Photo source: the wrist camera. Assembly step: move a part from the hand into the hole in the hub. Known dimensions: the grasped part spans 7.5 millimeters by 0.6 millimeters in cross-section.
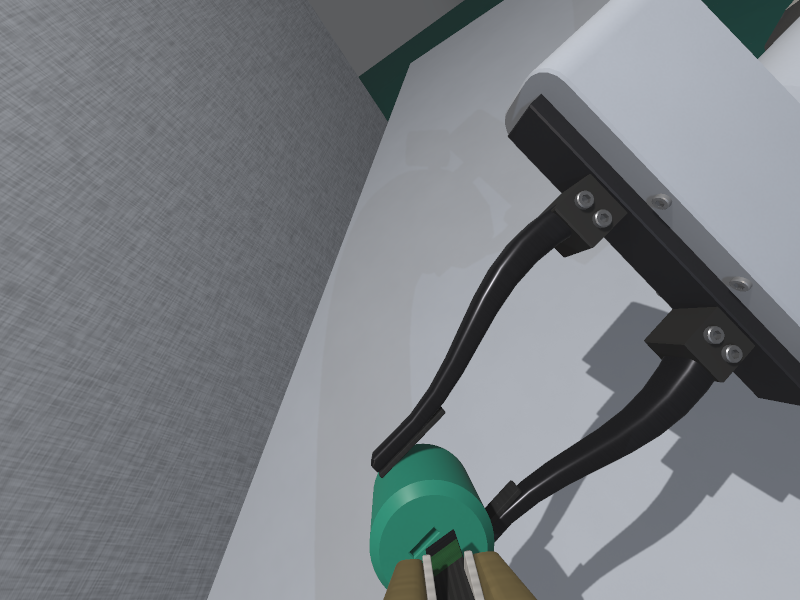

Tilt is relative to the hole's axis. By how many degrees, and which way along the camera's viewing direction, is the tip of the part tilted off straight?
6° away from the camera
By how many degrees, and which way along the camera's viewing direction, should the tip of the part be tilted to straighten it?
6° toward the camera
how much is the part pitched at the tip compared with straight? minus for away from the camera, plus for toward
-6°
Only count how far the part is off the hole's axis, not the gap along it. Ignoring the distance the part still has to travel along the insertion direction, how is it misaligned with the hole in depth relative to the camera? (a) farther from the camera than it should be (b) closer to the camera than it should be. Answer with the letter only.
b
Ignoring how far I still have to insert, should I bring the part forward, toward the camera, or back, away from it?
I should bring it back.
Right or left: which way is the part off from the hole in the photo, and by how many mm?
Right, 3.8 mm
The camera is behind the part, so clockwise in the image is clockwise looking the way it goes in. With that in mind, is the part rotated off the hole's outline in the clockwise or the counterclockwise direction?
It's rotated off in the clockwise direction.
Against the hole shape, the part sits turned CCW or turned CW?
CW
